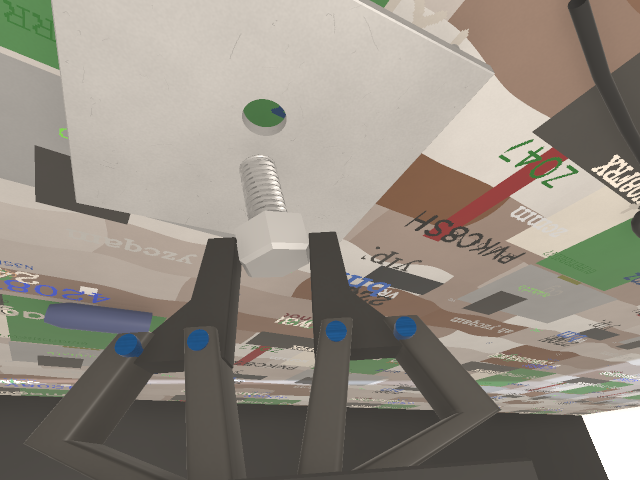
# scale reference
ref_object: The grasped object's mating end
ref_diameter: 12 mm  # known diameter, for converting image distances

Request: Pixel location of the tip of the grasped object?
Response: [257, 166]

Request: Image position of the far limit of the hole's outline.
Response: [263, 135]

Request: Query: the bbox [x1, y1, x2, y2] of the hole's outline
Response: [242, 99, 286, 135]

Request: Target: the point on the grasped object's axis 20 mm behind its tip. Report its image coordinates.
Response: [268, 217]

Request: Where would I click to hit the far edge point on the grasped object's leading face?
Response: [256, 178]

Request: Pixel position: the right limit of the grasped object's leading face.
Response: [274, 165]

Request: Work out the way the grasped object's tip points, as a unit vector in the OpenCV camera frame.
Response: [-0.25, -0.84, 0.48]

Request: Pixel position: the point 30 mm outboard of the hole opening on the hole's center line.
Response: [260, 192]

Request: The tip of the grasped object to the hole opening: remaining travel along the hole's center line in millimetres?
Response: 8 mm

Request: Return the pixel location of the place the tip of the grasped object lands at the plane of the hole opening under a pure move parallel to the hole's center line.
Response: [258, 149]

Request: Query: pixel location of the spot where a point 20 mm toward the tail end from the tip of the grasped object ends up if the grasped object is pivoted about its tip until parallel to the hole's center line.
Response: [254, 215]

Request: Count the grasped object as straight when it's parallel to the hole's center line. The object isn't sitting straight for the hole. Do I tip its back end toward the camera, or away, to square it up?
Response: Toward

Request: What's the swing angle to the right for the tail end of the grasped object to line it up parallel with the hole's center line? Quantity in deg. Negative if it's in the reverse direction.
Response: -11.7

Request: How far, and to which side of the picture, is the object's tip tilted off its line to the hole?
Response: 11.7° to the left

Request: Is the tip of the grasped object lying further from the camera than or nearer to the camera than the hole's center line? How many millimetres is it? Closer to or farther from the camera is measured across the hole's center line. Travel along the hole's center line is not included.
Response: 13 mm further

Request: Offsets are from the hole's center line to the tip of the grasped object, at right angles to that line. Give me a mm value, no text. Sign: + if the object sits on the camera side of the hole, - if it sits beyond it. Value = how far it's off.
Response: -13
